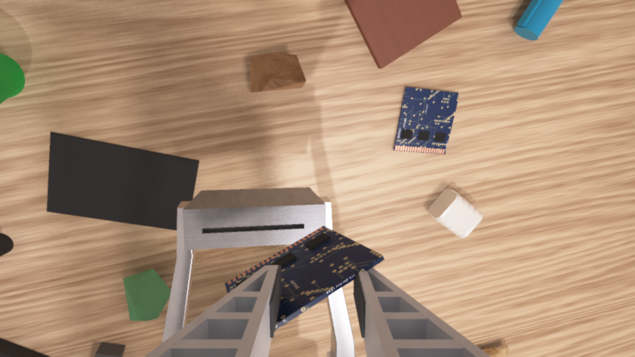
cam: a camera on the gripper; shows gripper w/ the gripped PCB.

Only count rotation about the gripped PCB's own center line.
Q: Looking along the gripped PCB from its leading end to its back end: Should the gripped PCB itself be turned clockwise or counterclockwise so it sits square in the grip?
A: counterclockwise

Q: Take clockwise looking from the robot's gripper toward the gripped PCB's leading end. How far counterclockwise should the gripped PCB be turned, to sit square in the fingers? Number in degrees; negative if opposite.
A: -26

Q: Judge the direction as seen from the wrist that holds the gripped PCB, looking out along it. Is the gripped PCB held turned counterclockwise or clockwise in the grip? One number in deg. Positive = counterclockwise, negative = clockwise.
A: +26
